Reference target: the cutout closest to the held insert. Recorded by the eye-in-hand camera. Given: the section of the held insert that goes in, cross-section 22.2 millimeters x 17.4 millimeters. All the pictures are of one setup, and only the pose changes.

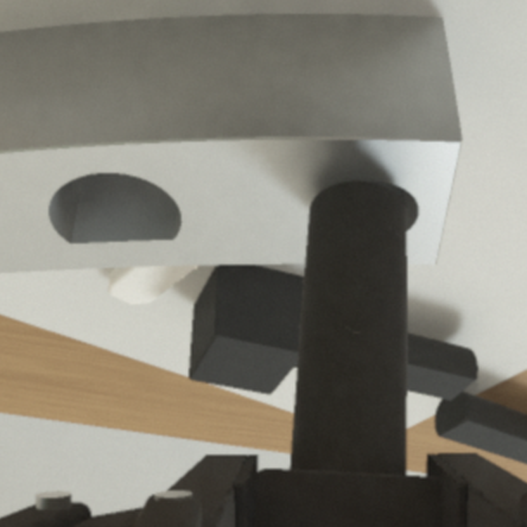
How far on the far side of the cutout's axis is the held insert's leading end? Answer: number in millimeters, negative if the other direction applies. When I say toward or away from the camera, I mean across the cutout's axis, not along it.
-5

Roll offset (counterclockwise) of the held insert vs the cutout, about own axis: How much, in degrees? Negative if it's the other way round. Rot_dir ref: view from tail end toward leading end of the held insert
0

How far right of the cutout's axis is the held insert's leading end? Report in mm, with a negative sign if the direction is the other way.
-3

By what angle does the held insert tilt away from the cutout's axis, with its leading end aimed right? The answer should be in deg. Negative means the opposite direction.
3

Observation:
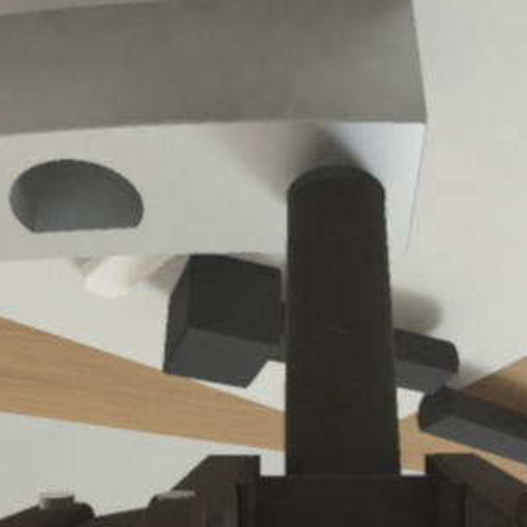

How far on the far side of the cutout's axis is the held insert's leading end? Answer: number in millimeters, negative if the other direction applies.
0

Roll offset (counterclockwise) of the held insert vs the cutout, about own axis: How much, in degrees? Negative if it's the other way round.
0

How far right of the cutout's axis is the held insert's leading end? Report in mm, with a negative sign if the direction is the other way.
0

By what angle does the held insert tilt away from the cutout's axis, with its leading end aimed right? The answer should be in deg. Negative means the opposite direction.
0

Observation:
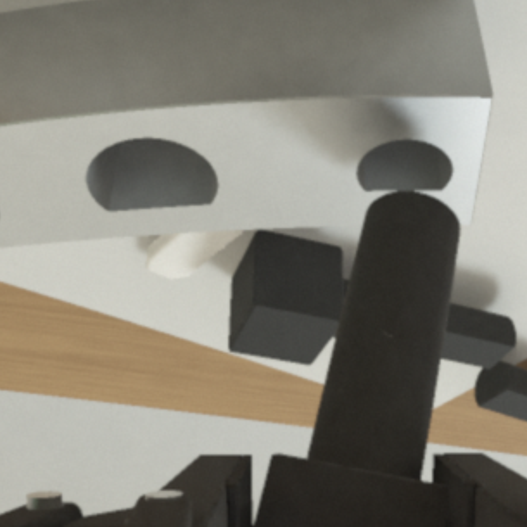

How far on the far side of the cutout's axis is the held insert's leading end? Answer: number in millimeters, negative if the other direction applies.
3

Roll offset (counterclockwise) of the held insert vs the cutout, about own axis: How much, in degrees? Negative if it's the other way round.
-3

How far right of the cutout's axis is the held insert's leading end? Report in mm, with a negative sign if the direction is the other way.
1

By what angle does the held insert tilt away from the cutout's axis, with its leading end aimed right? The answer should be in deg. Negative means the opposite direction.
12

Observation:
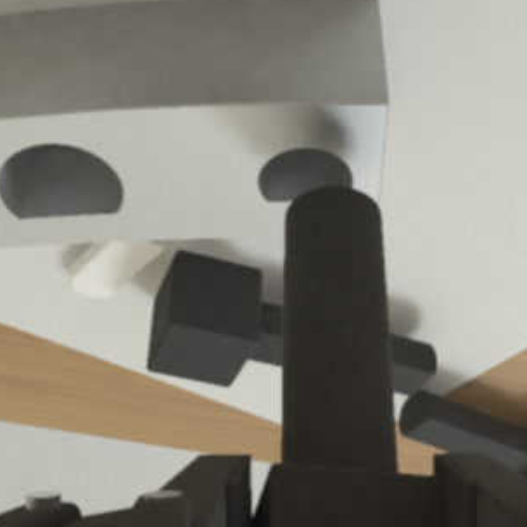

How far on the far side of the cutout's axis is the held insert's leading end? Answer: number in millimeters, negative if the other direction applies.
-1

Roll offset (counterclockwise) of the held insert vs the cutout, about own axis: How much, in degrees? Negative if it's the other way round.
-11

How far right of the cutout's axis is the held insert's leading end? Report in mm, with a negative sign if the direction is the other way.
6

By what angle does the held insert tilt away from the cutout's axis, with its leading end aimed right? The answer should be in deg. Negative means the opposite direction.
0

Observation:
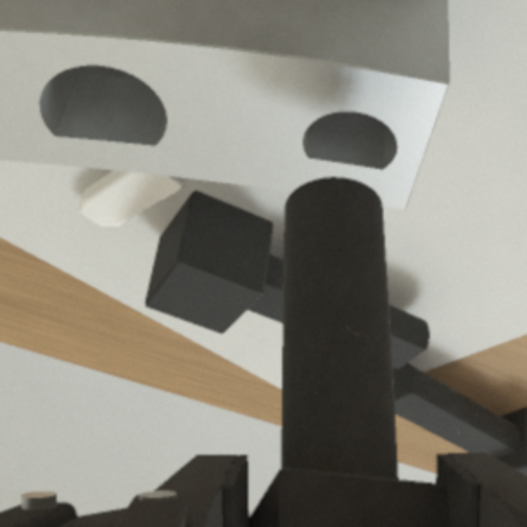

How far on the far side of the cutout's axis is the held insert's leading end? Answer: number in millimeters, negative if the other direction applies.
0

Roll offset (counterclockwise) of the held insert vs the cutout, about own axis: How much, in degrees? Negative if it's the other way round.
-9

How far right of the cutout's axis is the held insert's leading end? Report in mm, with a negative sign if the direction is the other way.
-2

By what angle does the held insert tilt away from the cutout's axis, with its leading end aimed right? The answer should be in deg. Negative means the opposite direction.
-5

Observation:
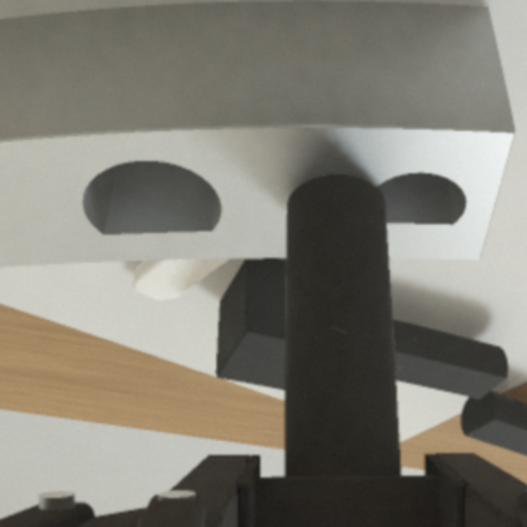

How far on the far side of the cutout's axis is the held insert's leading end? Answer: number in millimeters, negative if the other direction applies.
-3

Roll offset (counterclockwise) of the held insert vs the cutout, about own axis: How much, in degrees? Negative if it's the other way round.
0

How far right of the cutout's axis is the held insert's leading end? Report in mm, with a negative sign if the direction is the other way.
-18

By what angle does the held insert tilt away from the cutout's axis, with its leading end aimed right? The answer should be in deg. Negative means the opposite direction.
0

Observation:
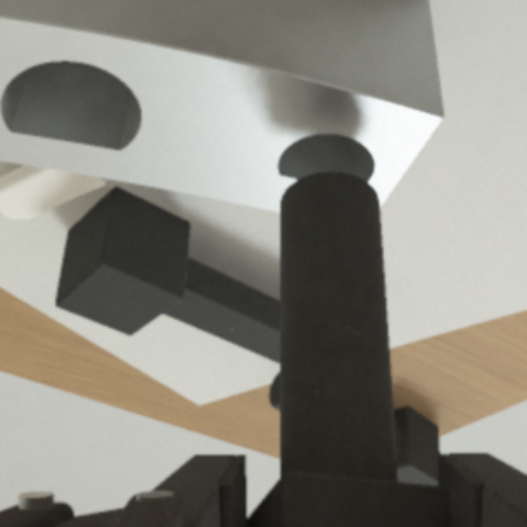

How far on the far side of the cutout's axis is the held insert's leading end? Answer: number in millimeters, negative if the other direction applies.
-2

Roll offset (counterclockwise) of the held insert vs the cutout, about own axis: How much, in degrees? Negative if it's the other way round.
2

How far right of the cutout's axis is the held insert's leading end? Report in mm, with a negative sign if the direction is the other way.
1

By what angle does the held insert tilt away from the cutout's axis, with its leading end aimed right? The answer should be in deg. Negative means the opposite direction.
-1
